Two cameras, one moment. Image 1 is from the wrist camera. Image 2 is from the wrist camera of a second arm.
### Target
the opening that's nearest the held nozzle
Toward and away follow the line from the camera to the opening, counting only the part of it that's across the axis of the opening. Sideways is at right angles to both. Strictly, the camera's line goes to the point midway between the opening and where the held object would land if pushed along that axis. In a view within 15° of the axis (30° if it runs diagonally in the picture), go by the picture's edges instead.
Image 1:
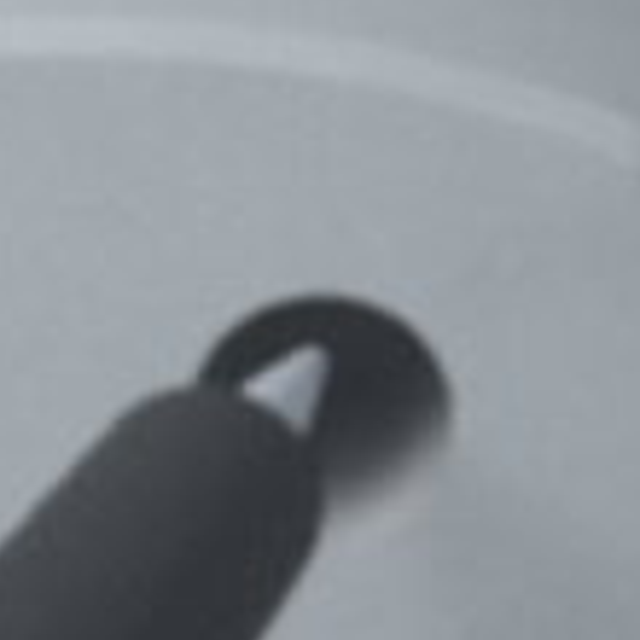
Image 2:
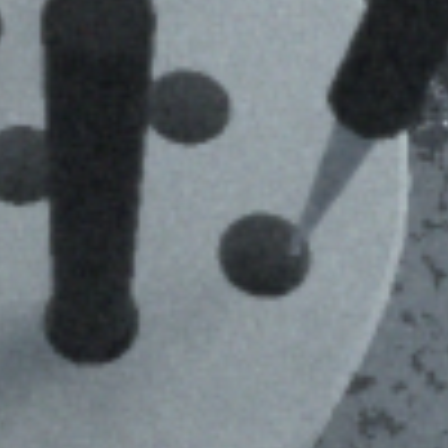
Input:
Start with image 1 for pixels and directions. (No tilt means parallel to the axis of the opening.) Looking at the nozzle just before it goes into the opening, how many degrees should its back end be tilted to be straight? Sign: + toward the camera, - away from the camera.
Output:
-6°
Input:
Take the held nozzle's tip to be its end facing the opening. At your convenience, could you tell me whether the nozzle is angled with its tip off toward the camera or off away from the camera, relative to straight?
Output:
Away
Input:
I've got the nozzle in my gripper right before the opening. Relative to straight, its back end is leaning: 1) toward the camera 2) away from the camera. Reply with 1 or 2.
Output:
1
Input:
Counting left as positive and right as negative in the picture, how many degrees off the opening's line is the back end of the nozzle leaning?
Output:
7°
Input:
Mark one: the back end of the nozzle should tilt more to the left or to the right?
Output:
right
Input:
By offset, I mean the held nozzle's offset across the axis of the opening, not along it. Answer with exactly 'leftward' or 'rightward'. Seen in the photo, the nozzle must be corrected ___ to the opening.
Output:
rightward
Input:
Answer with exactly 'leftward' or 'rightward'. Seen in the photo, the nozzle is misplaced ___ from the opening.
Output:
leftward
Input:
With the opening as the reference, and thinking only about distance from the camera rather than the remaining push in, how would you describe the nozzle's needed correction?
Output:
Further from the camera
